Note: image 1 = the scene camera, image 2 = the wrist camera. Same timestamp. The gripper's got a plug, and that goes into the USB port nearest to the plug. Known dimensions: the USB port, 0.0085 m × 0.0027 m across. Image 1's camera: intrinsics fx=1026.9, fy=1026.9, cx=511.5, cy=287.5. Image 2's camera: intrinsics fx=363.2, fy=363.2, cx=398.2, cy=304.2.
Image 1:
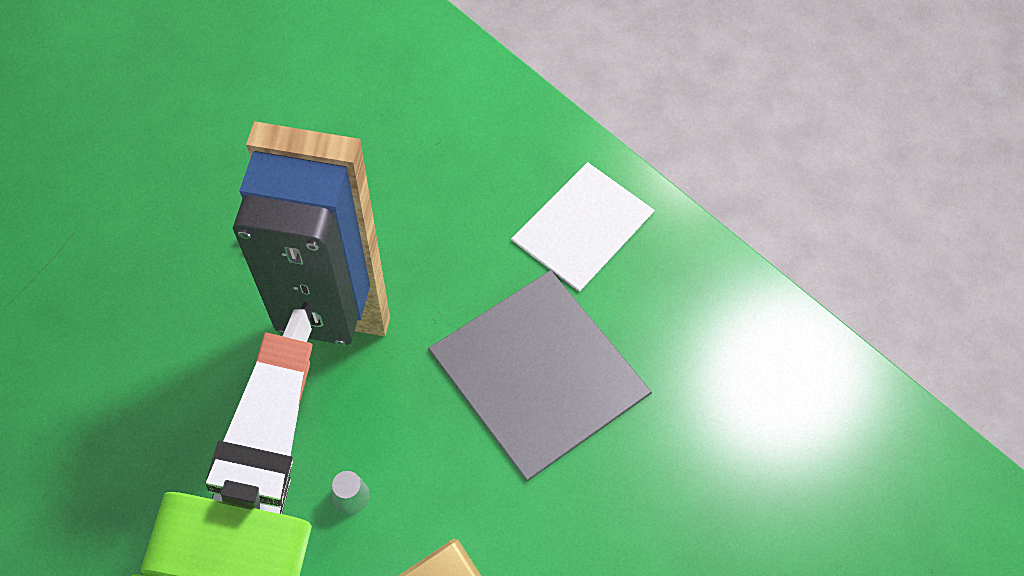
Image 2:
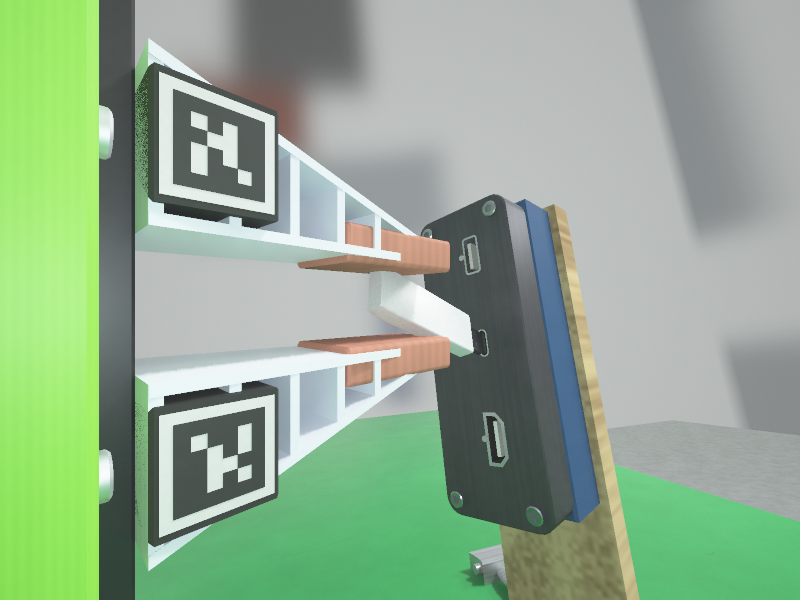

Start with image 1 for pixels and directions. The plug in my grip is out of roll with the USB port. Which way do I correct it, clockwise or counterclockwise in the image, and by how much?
Clockwise, by 11.4°.
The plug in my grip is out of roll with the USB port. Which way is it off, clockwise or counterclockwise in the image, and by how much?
Counterclockwise, by 11.4°.
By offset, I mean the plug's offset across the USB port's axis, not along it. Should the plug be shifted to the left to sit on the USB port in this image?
Yes
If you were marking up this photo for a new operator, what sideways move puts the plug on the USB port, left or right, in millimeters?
Left, 3.5 mm
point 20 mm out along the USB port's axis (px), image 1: (292, 329)
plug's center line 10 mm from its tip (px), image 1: (301, 323)
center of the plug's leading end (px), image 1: (307, 307)
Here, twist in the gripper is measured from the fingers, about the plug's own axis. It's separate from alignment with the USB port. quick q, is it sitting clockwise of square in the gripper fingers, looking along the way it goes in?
no
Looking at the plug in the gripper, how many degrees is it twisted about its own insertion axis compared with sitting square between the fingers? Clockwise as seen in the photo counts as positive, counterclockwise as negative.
-23.7°
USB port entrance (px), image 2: (483, 342)
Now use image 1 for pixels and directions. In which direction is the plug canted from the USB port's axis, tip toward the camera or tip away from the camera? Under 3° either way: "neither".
away
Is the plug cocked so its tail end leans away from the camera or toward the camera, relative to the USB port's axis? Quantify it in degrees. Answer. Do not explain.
17.7° toward
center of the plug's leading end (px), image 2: (478, 343)
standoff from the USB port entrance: 0.0084 m
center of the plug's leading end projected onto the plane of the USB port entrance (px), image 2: (492, 343)
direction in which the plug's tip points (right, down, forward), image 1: [0.15, -0.69, 0.70]
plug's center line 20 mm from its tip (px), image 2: (438, 321)
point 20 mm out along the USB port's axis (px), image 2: (447, 343)
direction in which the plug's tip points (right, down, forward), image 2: [0.71, 0.37, 0.60]
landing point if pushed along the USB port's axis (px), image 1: (312, 291)
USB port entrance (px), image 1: (304, 289)
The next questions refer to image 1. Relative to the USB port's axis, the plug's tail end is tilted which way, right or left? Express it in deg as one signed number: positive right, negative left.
-4.7
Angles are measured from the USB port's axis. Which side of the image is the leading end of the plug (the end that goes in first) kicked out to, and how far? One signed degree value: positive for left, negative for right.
-4.7°
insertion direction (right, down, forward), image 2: [0.71, 0.07, 0.70]
